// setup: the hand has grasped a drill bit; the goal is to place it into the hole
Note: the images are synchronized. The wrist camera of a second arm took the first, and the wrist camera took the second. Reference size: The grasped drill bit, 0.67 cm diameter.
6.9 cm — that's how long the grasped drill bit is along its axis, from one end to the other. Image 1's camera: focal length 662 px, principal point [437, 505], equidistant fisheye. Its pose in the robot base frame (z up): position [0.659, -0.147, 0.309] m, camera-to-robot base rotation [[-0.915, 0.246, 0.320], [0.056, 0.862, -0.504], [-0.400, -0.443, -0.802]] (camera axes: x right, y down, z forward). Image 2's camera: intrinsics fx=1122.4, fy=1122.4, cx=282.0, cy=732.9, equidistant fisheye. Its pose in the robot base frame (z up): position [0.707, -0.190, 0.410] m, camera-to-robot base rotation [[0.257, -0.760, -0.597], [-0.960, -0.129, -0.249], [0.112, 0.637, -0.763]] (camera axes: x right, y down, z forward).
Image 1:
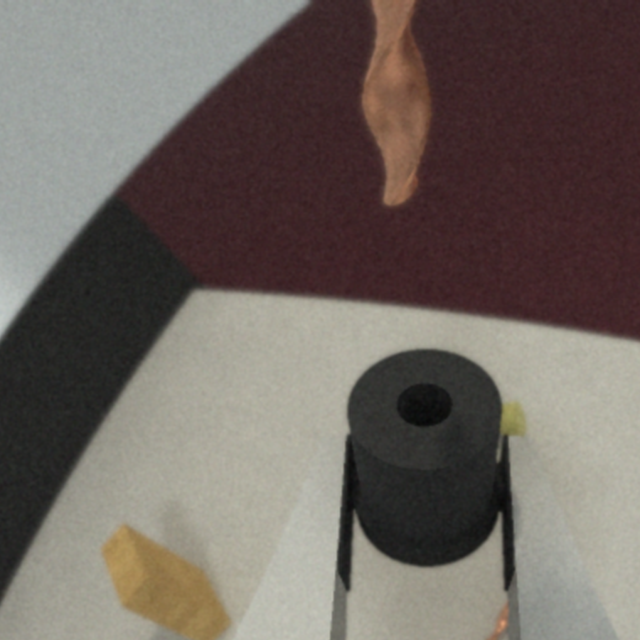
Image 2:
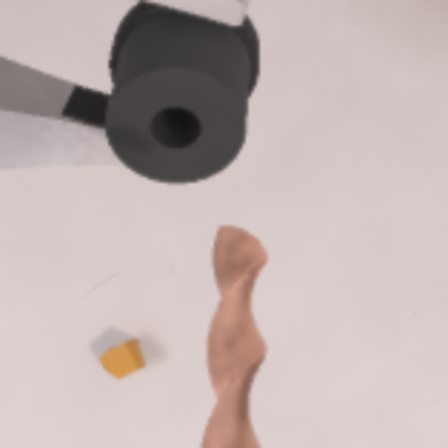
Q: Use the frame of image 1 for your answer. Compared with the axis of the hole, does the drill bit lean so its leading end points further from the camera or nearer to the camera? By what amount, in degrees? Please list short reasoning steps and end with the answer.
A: Leading end at [400, 189]
20 mm back along its center line: [392, 16]
If it were straight, that would be at [392, 16]
The difference has a component of 0.0 px further from the camera
At about 3.02 px/mm, that's 0.0 / 3.02 = 0.0 mm
Its rear end leans asin(0.0 / 20) = 0° that way
Final answer: 0°
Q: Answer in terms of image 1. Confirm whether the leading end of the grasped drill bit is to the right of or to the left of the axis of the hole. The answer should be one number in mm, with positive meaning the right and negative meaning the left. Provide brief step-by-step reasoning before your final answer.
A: Leading end at [400, 189], hole at [424, 404]
Gap along the axis ≈ 25.6 mm
Pushed straight in, it lands at [409, 350]
Its miss has a component of 12.6 px to the left
Scale that way ≈ 7.69 px/mm
Offset = 12.6 / 7.69 = 1.6 mm
Final answer: -1.6
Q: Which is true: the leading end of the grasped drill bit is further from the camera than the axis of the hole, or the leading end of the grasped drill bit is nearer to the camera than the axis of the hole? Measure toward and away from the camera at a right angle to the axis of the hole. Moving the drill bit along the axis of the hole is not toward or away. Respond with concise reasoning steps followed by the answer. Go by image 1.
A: Image 1: leading end at [400, 189], hole at [424, 404]
Image 2: leading end at [241, 240], hole at [175, 127]
Let g be the gap along the axis, d the offset away from image 1's camera, and s the offset to the right in image 1
s ≈ -1.6 mm
In image 1 it looks 23.5 mm out along the axis: 0.63 g + 0.78 d + 0.01 s = 23.5
In image 2 it looks 9.7 mm across the axis (right is positive): 0.99 d - 0.12 s = 9.7
Solving: g = 25.4 mm, d = 9.6 mm
Final answer: further
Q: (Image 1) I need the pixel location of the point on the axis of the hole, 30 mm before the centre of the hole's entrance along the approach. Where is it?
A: [418, 203]
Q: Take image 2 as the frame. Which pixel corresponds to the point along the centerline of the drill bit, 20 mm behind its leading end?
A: [237, 347]
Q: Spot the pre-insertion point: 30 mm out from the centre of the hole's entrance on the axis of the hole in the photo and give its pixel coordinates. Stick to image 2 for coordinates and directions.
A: [159, 256]
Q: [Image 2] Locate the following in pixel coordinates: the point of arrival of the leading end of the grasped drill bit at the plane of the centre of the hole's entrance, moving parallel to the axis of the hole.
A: [245, 133]
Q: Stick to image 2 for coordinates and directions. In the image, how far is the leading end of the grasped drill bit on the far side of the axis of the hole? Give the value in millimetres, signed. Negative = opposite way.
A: 0.0
